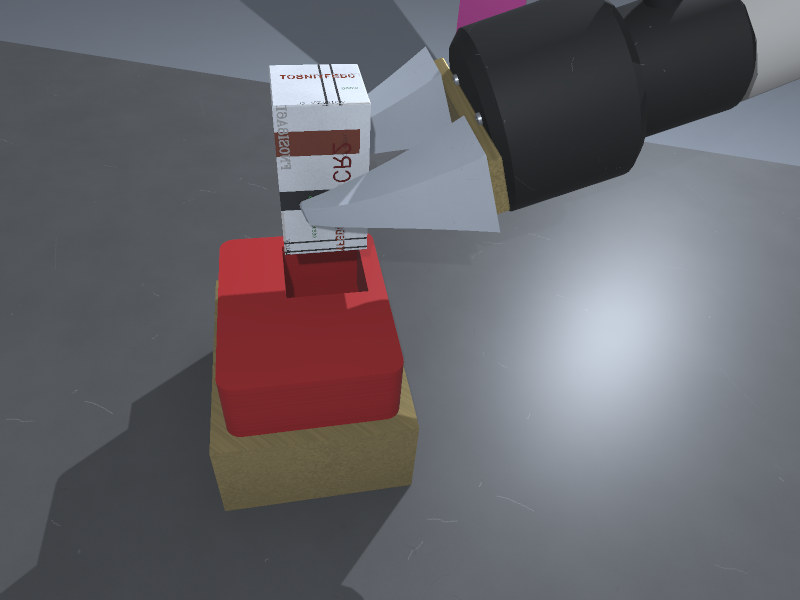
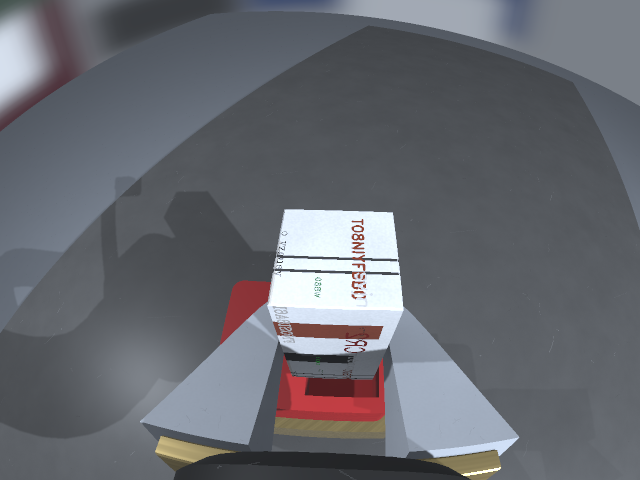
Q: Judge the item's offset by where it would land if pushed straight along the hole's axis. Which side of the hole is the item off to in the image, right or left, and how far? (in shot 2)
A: Left, 5 mm
